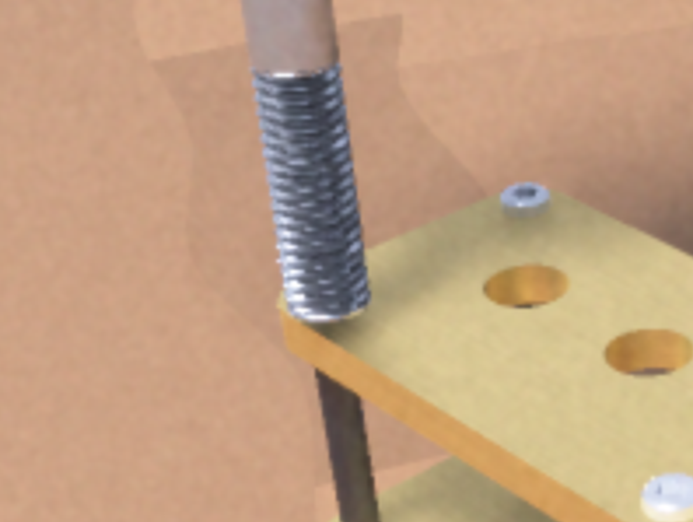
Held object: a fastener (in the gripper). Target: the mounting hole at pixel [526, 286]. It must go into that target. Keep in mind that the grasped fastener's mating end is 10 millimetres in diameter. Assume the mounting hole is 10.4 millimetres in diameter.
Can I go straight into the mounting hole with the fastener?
No. Swing the fastener's tail end 4° to the near side, pivoting on its bottom. Move the fastener 23.1 mm right and 3.3 mm to the far side. Then slide it straight in.
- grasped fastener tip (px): [329, 305]
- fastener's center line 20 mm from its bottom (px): [306, 143]
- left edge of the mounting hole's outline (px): [483, 291]
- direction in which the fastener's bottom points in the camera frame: [0.02, 0.86, 0.51]
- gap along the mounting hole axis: 2.4 mm
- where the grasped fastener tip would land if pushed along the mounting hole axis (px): [332, 323]
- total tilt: 4°
